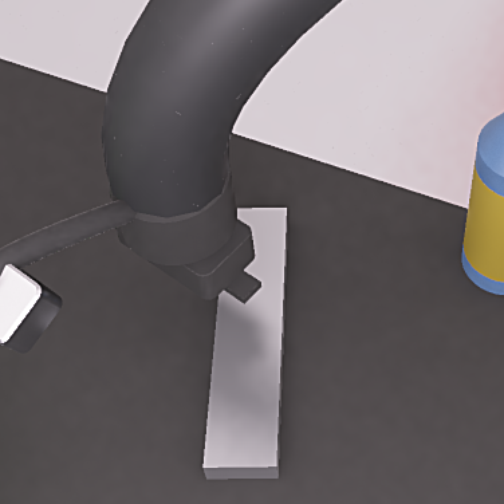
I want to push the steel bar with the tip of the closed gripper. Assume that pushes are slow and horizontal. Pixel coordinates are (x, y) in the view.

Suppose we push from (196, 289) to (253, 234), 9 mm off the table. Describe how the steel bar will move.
It slides, and turns clockwise by about 15° (seen from above).
